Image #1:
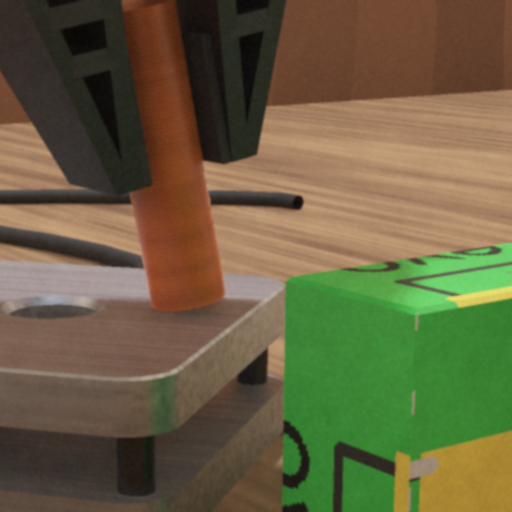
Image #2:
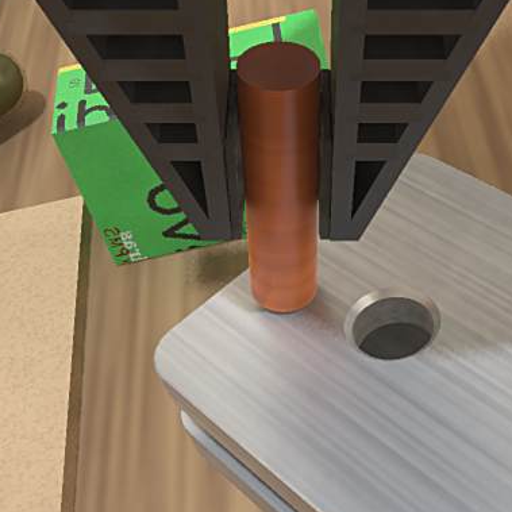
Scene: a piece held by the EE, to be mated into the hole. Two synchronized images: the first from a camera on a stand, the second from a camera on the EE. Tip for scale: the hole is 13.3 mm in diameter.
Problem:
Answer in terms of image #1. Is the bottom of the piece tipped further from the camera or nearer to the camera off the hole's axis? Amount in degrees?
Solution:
Further, 3.8°
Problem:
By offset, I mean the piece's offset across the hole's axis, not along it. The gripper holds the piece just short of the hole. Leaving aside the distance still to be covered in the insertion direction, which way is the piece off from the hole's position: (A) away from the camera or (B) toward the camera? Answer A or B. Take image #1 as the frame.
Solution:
B
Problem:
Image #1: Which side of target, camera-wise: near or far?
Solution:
Near.
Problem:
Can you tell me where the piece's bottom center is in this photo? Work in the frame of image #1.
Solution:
(188, 298)
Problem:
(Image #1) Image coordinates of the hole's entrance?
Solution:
(52, 306)
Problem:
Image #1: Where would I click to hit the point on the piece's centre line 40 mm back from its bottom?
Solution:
(138, 25)
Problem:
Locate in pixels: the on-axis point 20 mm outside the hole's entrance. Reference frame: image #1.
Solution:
(48, 171)
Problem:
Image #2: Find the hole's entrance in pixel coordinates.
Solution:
(392, 323)
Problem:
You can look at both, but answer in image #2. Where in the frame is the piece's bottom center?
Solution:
(283, 286)
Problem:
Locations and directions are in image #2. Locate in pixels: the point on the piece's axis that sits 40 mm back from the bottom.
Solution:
(278, 83)
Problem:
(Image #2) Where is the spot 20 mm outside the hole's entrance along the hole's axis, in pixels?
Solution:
(377, 232)
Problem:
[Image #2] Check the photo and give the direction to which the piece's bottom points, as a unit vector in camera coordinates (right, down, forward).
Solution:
[0.00, 0.61, 0.79]
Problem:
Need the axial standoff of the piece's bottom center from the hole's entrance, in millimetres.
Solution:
1.2 mm
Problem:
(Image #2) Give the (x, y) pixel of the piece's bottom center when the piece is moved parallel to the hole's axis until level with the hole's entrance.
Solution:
(285, 291)
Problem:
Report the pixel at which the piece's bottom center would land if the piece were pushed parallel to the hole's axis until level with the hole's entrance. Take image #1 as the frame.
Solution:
(188, 306)
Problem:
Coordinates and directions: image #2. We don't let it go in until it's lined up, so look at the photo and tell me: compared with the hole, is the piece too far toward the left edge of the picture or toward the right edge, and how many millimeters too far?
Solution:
Toward the left edge, 16.0 mm
